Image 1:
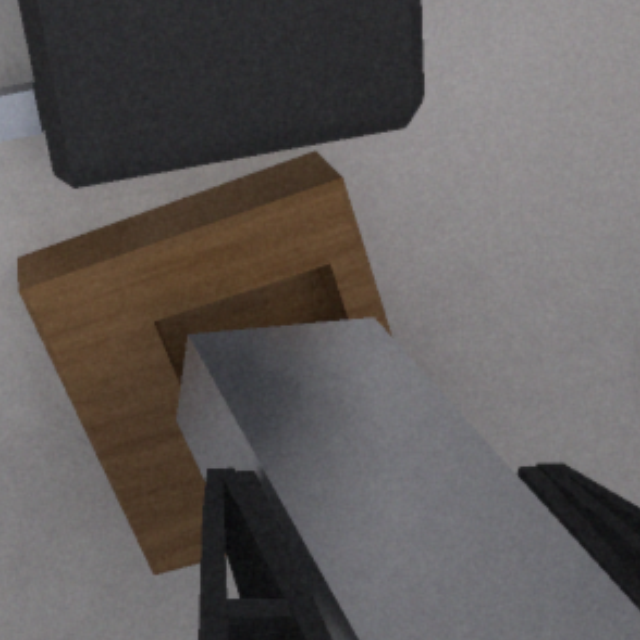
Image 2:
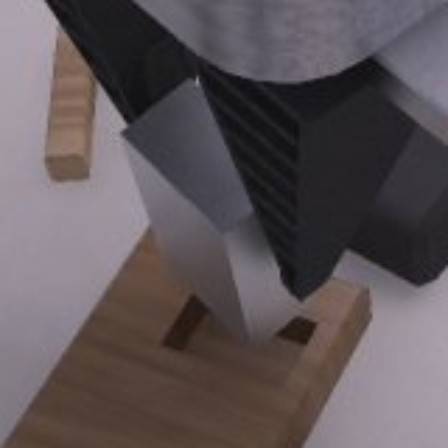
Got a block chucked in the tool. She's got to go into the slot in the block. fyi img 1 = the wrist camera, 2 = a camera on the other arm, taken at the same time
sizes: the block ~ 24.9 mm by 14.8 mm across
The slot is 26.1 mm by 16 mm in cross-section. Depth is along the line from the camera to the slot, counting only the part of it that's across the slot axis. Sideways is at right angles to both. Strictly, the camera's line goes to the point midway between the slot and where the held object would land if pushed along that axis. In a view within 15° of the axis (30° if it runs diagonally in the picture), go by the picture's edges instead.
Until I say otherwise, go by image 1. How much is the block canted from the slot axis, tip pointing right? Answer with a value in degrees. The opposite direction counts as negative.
-5
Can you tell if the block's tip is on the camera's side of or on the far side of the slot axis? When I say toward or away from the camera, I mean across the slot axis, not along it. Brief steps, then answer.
Image 1: tip at (272, 369), slot at (256, 336)
Image 2: tip at (238, 283), slot at (239, 334)
Let g be the gap along the axis, d the offset away from image 1's camera, and s the offset to the right in image 1
s ≈ 0.0 mm
In image 1 it looks 4.5 mm out along the axis: 0.61 g + 0.79 d = 4.5
In image 2 it looks 9.3 mm out along the axis: 0.57 g - 0.69 d - 0.45 s = 9.3
Solving: g = 12.0 mm, d = -3.6 mm
Answer: camera's side
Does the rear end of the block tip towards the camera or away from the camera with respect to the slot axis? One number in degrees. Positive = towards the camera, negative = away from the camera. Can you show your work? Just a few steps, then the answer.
If it were straight, the block would be seen about 40° from end-on
It's seen about 50° from end-on
Its rear end leans 50 - 40 = 10° away from the camera, so its tip points towards the camera
Answer: -10
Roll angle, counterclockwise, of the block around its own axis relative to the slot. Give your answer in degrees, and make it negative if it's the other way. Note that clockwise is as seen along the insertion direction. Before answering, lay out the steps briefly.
Across its tip, its midline runs from (181, 378) to (362, 361)
Matched to the slot, that would run from (184, 404) to (362, 333)
So it's rolled about 23° clockwise
Answer: -23
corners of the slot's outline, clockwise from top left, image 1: (153, 321), (330, 263), (359, 351), (188, 404)
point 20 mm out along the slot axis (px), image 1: (303, 430)
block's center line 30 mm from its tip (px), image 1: (413, 581)
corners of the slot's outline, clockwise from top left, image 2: (199, 281), (318, 323), (282, 389), (160, 344)
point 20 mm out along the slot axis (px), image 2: (225, 272)
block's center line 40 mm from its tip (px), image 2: (212, 179)
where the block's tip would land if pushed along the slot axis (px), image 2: (246, 319)
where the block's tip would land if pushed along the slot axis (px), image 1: (246, 318)
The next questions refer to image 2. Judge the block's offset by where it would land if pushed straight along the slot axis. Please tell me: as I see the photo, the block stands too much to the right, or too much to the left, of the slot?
Too much to the right
